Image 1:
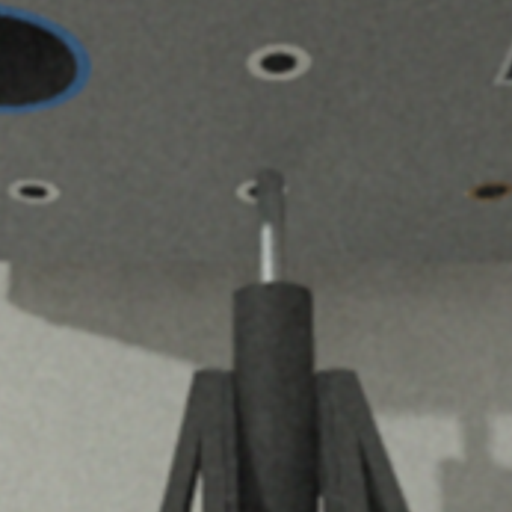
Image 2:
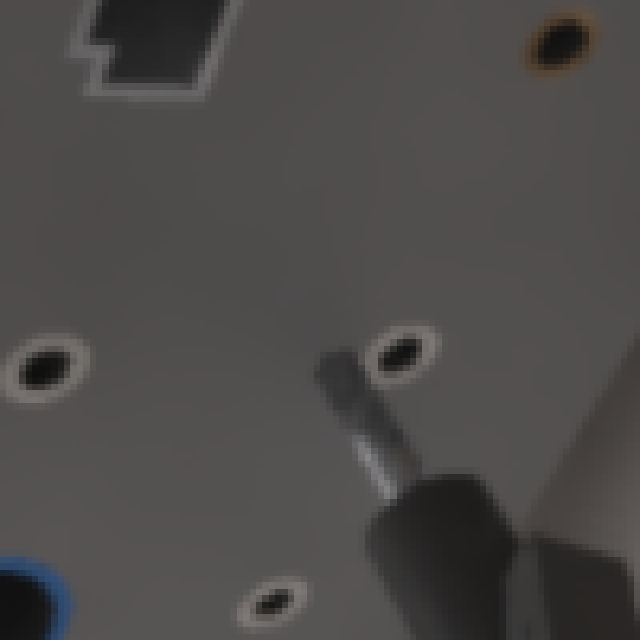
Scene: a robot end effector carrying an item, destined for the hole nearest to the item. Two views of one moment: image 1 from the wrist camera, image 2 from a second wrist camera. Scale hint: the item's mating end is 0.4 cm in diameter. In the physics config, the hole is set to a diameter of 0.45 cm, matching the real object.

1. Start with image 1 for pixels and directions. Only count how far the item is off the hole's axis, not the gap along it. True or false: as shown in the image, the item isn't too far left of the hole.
True
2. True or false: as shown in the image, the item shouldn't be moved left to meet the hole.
False
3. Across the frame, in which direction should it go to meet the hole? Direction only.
left
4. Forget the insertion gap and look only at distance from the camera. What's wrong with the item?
Too close to the camera.
